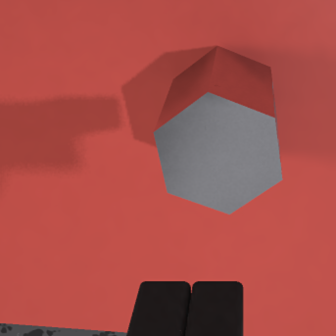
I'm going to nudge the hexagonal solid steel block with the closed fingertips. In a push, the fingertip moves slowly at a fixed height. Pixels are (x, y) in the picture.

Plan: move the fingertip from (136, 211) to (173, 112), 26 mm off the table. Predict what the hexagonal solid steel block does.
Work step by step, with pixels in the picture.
In the picture, it goes mostly up.
The center of mass is at (223, 125). Projected to the push's height, it's at (222, 133).
The push's line passes left of the center of mass.
Pushing up, left of the center of mass, turns it clockwise.
Answer: It slides, and turns clockwise by about 45° (seen from above).
